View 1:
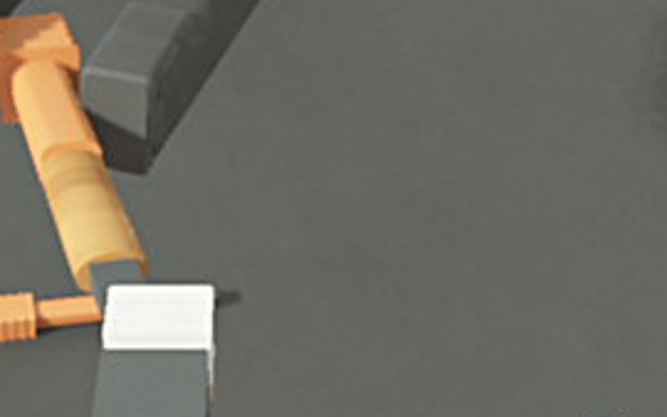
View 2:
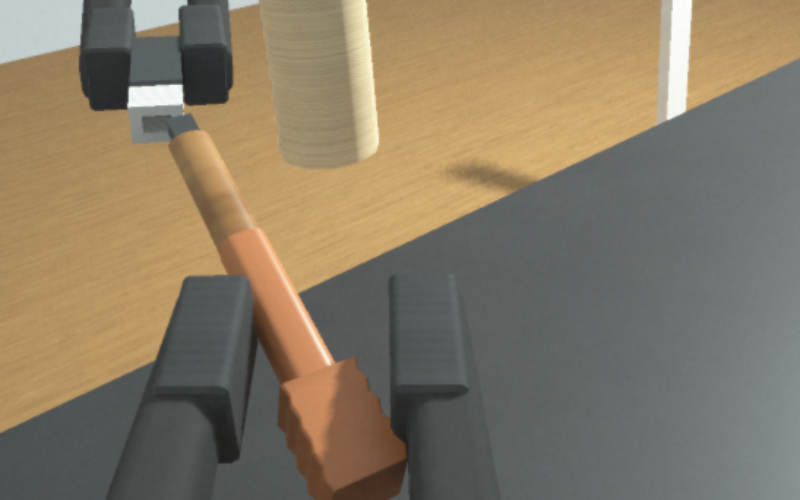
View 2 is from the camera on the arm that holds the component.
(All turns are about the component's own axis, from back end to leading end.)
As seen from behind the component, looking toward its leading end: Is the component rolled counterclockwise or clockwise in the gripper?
Clockwise
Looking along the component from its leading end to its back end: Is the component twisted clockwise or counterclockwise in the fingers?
Counterclockwise
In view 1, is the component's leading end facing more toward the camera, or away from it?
Toward
